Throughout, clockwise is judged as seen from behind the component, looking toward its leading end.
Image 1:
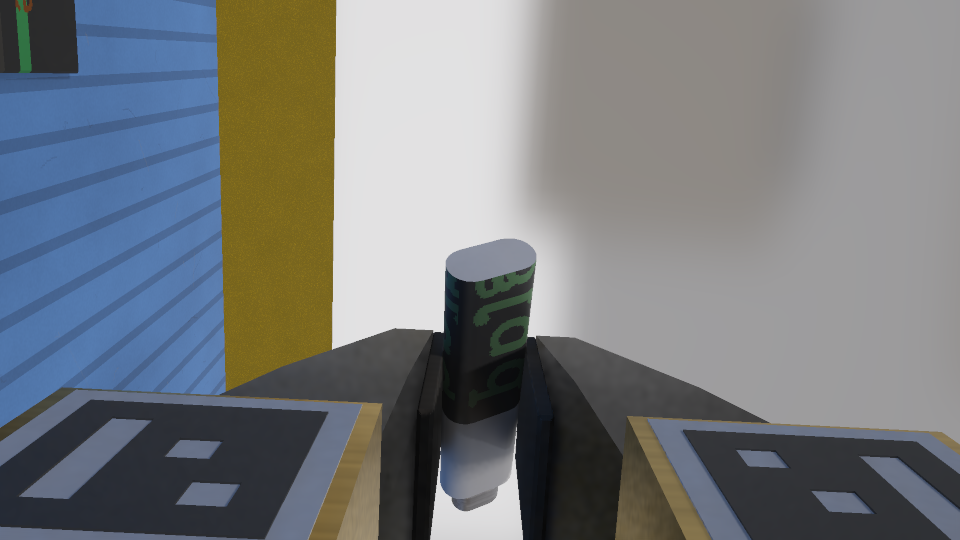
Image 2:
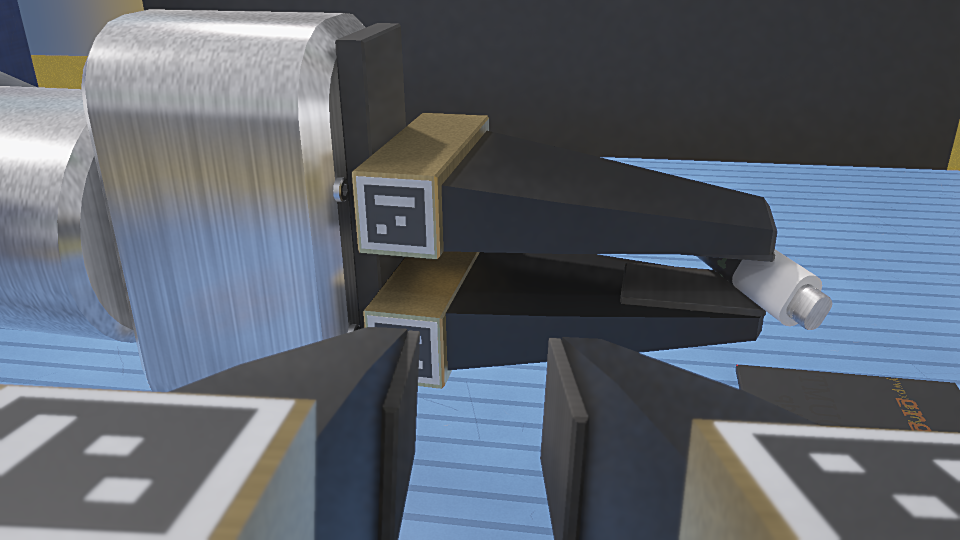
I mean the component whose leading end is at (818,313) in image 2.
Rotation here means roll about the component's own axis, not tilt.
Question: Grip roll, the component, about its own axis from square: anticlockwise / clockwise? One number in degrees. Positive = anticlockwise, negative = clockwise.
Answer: 28
